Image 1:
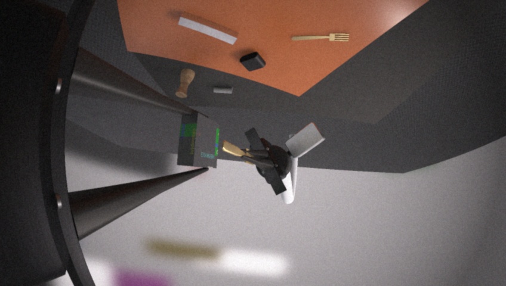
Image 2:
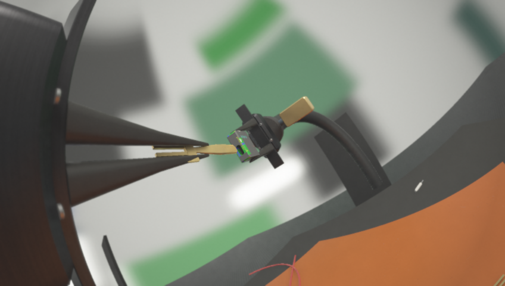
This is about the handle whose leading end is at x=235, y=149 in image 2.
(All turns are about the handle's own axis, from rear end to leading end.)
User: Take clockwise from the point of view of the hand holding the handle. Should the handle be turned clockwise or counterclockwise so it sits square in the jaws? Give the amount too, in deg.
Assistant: clockwise, 29°
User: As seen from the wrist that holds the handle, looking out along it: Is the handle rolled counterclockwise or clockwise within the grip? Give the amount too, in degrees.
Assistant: counterclockwise, 29°
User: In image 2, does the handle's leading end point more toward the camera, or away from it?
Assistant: away
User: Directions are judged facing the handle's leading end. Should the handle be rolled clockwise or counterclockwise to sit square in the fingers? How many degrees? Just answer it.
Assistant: counterclockwise, 29°
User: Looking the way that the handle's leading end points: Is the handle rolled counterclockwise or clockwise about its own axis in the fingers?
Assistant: counterclockwise
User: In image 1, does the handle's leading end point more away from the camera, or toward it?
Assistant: toward
